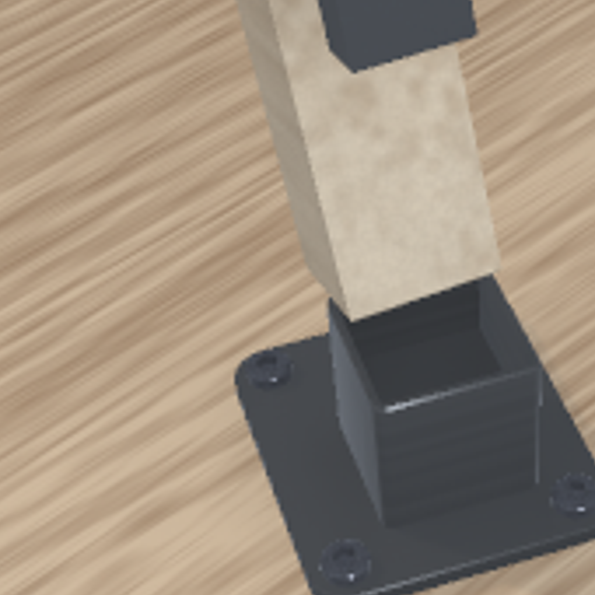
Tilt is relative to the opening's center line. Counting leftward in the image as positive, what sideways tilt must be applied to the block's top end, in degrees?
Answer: -9°
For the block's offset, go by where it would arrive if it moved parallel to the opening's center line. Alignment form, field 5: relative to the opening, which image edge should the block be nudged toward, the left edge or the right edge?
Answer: Right edge
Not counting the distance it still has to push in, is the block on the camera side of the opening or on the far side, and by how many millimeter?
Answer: On the camera side, 5.9 mm.
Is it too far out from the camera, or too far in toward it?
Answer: Too far in toward the camera, 5.9 mm.
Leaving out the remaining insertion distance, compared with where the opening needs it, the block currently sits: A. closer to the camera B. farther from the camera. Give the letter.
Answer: A
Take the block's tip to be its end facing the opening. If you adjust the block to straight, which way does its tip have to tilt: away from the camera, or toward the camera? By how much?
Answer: Away from the camera, 19 degrees
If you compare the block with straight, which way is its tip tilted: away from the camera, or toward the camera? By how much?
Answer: Toward the camera, 19 degrees
